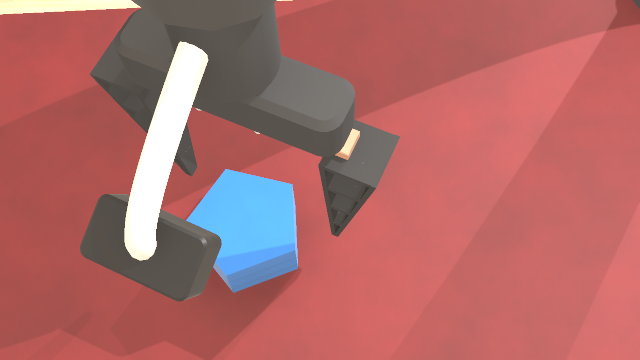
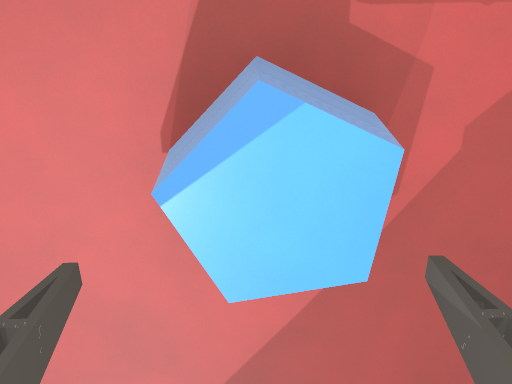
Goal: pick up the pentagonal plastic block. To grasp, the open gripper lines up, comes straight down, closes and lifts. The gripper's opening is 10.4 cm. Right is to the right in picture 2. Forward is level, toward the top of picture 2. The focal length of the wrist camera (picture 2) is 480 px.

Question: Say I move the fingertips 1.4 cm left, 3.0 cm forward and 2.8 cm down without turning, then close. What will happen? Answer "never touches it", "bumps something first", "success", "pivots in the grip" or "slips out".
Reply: bumps something first
